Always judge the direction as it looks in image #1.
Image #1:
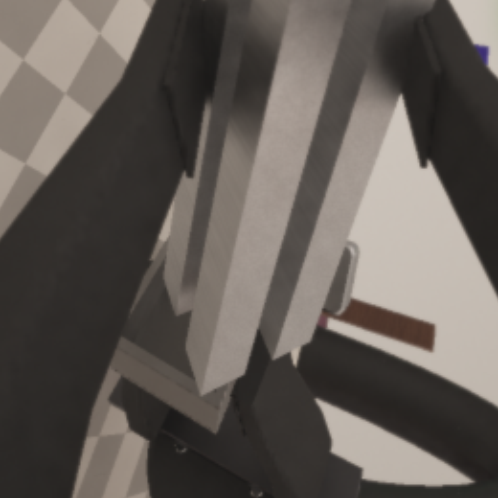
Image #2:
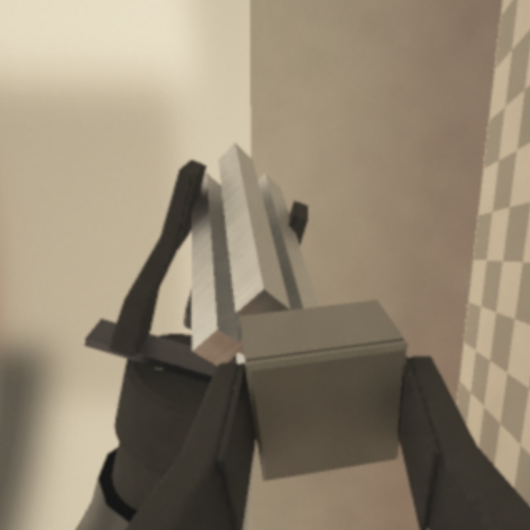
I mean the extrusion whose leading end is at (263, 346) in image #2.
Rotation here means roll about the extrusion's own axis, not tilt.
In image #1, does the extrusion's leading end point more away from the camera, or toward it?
away

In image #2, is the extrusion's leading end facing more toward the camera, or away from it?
toward

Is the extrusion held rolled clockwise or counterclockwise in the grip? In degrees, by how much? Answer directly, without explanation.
counterclockwise, 28°
